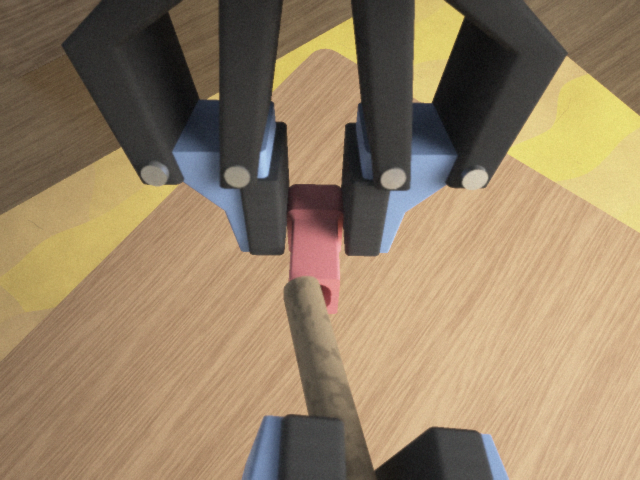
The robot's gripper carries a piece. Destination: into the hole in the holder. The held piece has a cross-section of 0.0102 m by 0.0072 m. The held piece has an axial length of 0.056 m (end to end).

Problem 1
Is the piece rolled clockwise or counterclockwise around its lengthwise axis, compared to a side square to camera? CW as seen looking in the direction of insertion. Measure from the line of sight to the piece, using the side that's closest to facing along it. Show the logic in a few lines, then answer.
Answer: Across its tip, its midline runs from [283, 294] to [318, 288]
Square to the camera, that would run from [283, 296] to [318, 287]
So it's rolled about 9° clockwise
Answer: Clockwise
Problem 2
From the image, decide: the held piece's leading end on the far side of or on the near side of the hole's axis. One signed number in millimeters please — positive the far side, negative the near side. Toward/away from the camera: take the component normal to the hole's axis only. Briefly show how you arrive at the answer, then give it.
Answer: Tip at [301, 291], hole at [314, 297]
Gap along the axis ≈ 3.4 mm
Pushed straight in, it lands at [301, 277]
Its miss has a component of 19.4 px to the near side
Scale that way ≈ 2.69 px/mm
Offset = 19.4 / 2.69 = 7.2 mm
Answer: -7.2
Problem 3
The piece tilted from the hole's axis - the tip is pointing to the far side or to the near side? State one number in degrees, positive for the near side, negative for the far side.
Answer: -1
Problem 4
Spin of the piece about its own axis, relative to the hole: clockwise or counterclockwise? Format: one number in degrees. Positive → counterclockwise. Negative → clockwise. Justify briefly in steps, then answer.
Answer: Across its tip, its midline runs from [283, 294] to [318, 288]
Matched to the hole, that would run from [283, 295] to [318, 288]
So it's rolled about 2° clockwise
Answer: -2
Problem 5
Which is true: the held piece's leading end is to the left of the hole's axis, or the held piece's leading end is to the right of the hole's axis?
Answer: Left
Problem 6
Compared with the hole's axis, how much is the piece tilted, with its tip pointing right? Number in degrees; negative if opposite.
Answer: -14
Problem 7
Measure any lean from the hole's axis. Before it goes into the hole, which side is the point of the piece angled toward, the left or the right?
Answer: It's angled toward the left.
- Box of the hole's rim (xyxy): [297, 283, 331, 309]
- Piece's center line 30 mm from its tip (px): [342, 454]
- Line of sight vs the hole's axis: 57°
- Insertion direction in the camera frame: [0.00, -0.75, 0.66]
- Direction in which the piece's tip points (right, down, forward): [-0.24, -0.73, 0.64]
